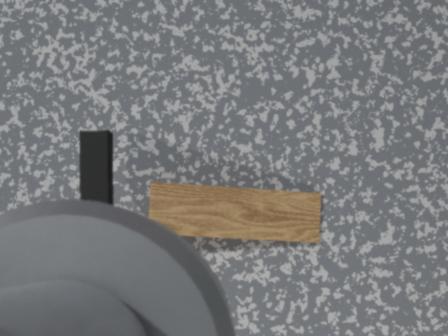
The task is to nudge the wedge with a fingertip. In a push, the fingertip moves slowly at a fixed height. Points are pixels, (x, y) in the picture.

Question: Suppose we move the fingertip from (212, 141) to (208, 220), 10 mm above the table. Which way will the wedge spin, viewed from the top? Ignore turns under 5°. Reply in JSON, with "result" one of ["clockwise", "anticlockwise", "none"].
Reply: {"result": "anticlockwise"}
